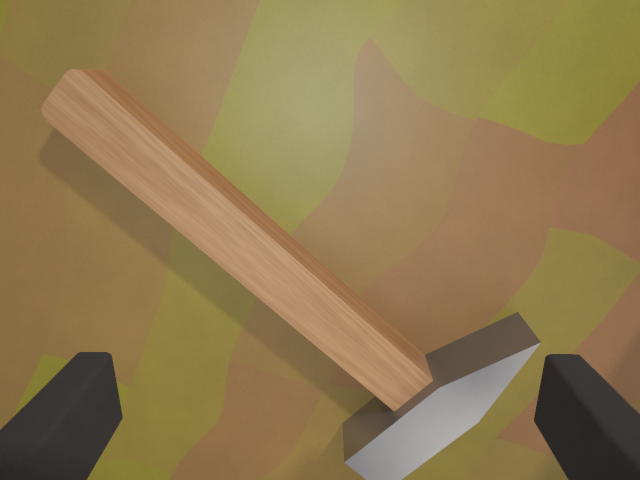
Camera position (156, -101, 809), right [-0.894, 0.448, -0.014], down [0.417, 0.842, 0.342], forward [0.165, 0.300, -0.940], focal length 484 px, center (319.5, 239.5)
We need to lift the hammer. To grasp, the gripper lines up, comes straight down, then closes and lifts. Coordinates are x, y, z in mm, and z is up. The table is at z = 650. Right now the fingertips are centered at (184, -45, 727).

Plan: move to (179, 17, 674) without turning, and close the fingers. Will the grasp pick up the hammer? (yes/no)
no
